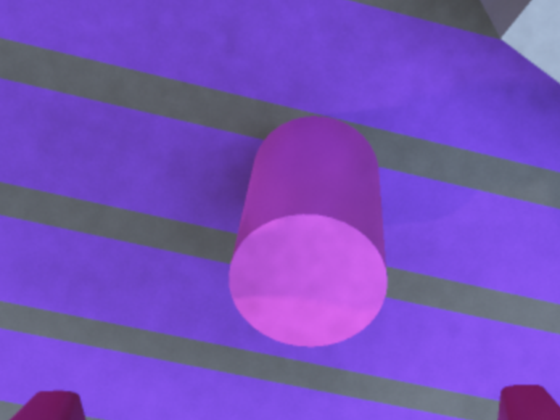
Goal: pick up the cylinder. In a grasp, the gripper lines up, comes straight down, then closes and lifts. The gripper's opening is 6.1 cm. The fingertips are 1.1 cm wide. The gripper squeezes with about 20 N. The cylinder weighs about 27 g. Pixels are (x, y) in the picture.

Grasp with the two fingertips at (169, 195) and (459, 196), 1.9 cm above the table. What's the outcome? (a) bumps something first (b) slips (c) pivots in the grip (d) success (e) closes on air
d
